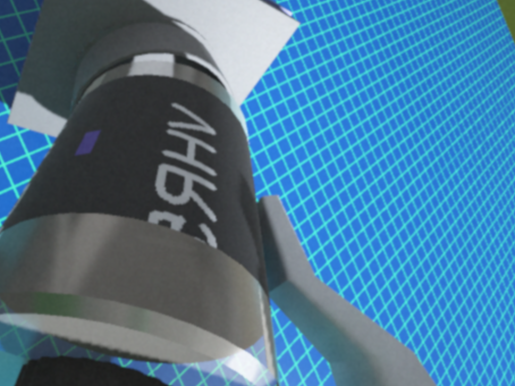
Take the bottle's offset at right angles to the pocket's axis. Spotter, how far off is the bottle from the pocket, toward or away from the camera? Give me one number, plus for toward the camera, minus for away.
+3.3 mm

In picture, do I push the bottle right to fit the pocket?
No

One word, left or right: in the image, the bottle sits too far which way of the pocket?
right

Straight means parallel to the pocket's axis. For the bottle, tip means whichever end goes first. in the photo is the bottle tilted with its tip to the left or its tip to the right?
right
